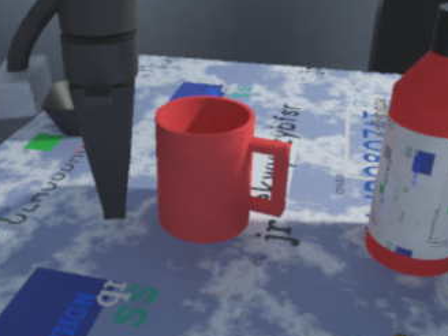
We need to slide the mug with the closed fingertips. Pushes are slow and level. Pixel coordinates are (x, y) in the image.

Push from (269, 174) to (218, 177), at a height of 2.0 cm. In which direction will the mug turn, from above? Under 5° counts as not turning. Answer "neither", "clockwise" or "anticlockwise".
anticlockwise
